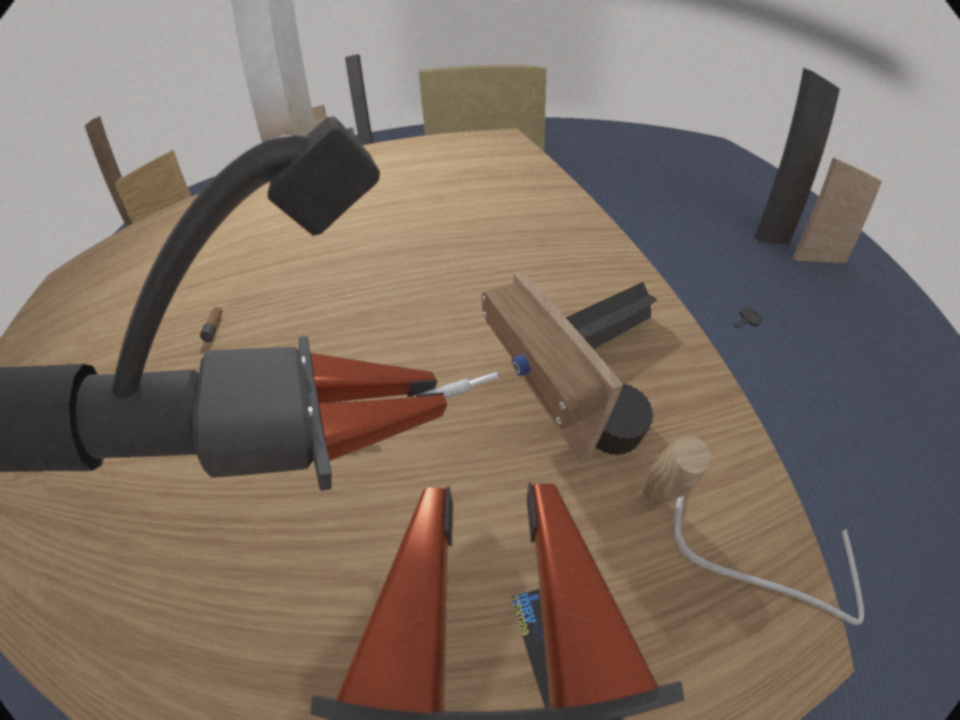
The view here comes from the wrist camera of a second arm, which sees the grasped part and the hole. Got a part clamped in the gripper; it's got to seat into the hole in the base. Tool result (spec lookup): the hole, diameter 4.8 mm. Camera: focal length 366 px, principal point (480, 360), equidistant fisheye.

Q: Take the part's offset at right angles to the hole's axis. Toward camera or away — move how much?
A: 8 mm toward the camera.

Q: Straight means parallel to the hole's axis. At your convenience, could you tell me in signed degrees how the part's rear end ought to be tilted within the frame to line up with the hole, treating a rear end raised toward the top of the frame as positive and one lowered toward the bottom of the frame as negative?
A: -2°

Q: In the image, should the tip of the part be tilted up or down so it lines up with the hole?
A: up

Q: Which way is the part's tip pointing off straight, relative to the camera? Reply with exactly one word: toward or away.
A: toward

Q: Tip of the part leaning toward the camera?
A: Yes

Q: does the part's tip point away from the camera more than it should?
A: no
